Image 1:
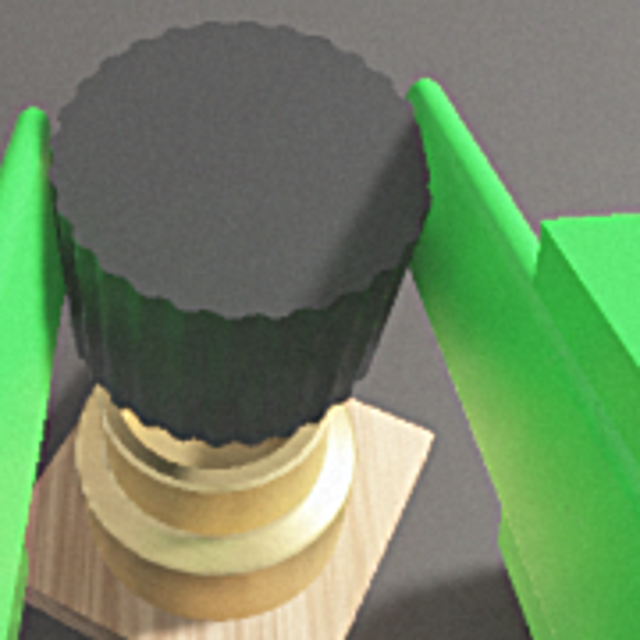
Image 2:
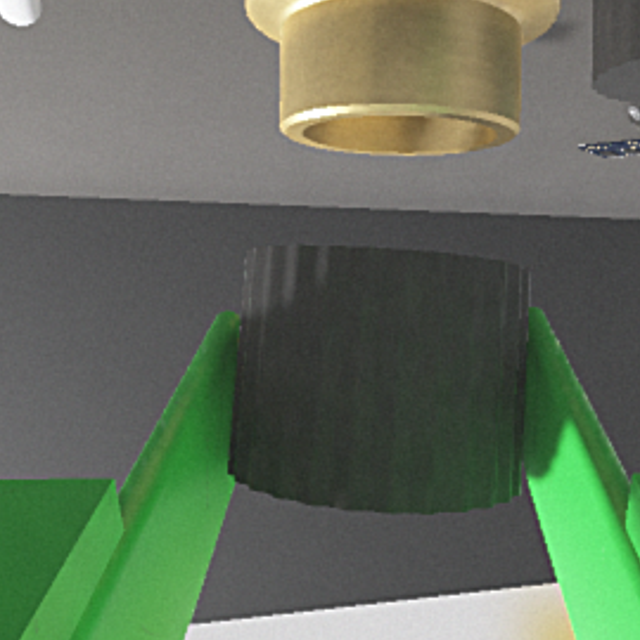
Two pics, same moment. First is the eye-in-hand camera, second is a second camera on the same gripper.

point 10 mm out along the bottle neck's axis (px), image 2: (398, 202)
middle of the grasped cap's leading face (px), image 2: (387, 263)
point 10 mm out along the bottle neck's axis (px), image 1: (214, 345)
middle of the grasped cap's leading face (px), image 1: (224, 305)
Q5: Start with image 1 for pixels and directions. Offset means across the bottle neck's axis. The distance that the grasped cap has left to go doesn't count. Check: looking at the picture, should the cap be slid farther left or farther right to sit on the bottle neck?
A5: Farther left
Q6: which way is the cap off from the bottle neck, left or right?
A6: right
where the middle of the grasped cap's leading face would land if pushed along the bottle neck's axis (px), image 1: (223, 382)
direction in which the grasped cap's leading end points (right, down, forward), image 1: [0.00, 0.52, 0.85]
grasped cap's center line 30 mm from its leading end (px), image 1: (240, 162)
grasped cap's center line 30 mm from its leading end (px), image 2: (374, 464)
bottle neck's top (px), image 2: (399, 136)
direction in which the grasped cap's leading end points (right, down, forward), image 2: [0.07, -0.99, 0.10]
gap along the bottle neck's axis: 19.4 mm
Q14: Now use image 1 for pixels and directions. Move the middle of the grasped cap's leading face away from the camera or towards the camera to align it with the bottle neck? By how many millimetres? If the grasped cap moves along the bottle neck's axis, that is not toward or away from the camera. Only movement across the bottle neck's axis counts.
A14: towards, 0.2 mm
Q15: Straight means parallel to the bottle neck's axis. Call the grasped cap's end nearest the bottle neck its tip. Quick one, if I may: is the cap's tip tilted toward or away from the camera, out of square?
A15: Away
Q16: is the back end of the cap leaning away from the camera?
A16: no
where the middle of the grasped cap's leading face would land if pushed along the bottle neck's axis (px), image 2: (390, 136)
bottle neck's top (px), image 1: (214, 383)
